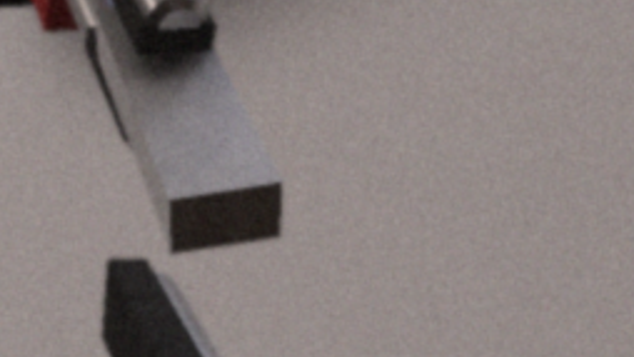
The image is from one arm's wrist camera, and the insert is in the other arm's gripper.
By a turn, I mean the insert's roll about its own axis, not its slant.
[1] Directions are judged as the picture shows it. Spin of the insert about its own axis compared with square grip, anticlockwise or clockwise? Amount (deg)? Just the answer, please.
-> anticlockwise, 10°
